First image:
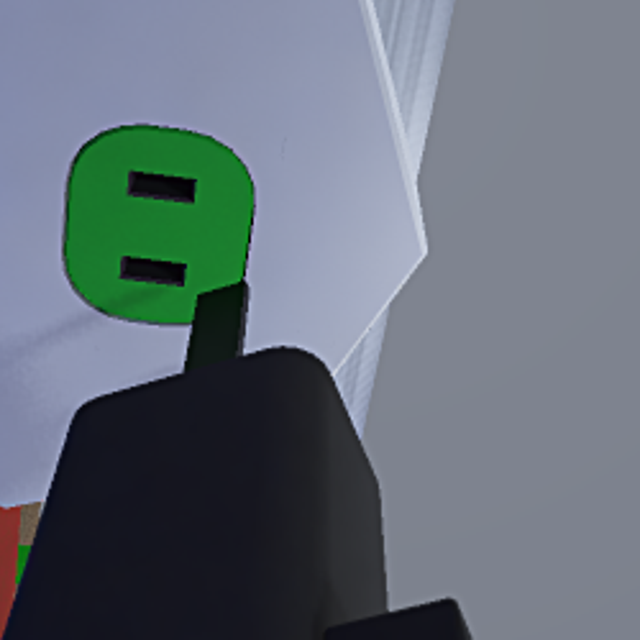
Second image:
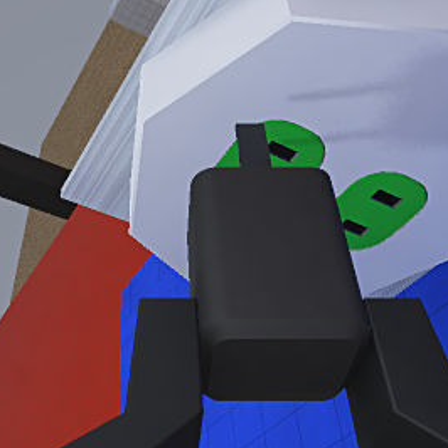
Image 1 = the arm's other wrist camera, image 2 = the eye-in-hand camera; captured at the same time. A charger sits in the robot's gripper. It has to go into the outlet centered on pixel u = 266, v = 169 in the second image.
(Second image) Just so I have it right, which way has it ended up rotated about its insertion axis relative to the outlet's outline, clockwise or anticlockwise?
Anticlockwise

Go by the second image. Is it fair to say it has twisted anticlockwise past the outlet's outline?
Yes

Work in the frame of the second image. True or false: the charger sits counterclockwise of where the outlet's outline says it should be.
True.

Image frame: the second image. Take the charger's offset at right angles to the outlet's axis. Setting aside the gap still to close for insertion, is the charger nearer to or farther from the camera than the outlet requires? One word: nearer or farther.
nearer

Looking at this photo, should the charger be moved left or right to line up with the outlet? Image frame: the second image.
It should be moved right.
